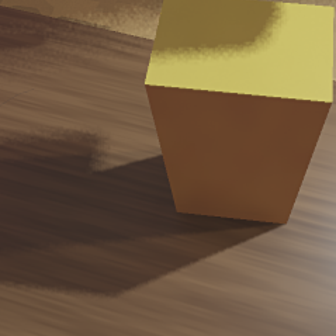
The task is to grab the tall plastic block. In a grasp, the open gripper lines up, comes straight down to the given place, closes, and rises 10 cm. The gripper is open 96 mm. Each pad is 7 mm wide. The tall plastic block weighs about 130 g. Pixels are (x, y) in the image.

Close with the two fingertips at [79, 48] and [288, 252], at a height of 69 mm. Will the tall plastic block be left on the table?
Yes
